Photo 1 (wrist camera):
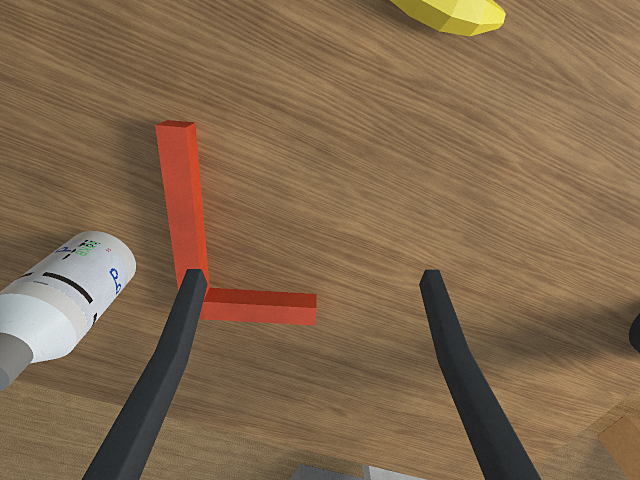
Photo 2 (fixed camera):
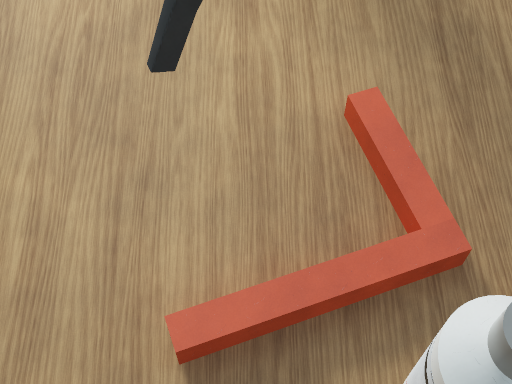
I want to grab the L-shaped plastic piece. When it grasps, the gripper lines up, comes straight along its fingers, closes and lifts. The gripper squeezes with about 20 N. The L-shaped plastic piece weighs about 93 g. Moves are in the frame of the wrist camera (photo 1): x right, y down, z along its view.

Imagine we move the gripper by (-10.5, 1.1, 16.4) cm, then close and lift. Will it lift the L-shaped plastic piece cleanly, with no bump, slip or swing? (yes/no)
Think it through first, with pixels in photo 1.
Open fingertips: (146, 268) and (240, 268)
Their height above the table: 0.8 cm
Way in: clear.
The fingers overlap it by 1.5 cm from their tips.
Width at the pads: 1.9 cm
Once gripped, the pads press on it head-on.
Weight: about 93 g
Center of mass: (217, 261)
The pads can hold that.
Answer: yes
